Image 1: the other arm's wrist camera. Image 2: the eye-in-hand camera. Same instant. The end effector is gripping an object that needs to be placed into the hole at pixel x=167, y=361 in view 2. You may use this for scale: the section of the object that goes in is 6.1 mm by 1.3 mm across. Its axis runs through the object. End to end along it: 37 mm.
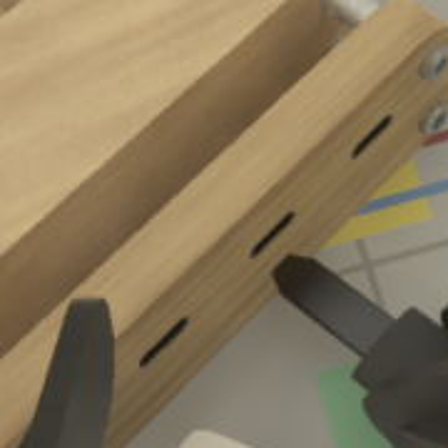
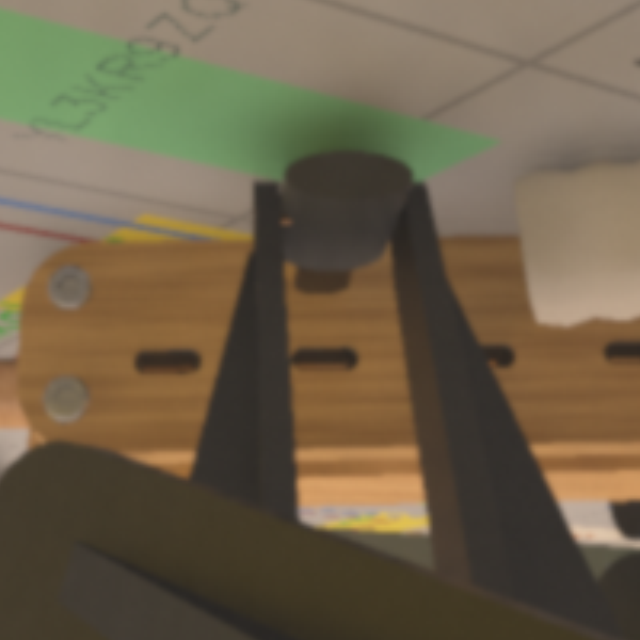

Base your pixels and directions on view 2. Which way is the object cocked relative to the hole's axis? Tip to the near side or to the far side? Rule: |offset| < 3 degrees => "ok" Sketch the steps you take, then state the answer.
Tip at [318, 291]
30 mm back along its center line: [342, 201]
If it were straight, that would be at [346, 196]
The difference has a component of 5.1 px to the near side
At about 10.3 px/mm, that's 5.1 / 10.3 = 0.5 mm
Its tail end leans asin(0.5 / 30) = 1° that way, so its tip points to the far side
Answer: ok
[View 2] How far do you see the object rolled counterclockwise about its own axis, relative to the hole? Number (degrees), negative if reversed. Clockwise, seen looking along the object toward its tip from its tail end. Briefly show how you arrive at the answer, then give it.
Across its tip, its midline runs from [304, 291] to [333, 291]
Matched to the hole, that would run from [304, 292] to [333, 291]
So it's rolled about 1° clockwise
Answer: -1
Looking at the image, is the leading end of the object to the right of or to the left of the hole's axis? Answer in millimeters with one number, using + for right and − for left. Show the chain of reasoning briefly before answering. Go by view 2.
Tip at [318, 291], hole at [167, 361]
Gap along the axis ≈ 0.2 mm
Pushed straight in, it lands at [318, 292]
Its miss has a component of 141.3 px right
Scale that way ≈ 9.08 px/mm
Offset = 141.3 / 9.08 = 15.6 mm
Answer: 15.6
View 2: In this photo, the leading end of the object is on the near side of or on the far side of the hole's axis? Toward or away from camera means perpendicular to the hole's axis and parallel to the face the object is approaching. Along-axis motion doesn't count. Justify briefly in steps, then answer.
View 2: tip at [318, 291], hole at [167, 361]
View 1: tip at [280, 263], hole at [372, 136]
Let g be the gap along the axis, d the offset away from view 2's camera, and s the offset to the right in view 2
s ≈ 15.6 mm
In view 2 it looks 6.0 mm out along the axis: 0.24 g + 0.95 d - 0.22 s = 6.0
In view 1 it looks 0.1 mm out along the axis: 0.93 g + 0.3 d - 0.2 s = 0.1
Solving: g = 0.3 mm, d = 9.9 mm
Answer: Far side
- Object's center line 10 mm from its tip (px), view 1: [344, 312]
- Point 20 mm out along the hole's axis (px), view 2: [164, 310]
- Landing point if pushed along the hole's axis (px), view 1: [279, 262]
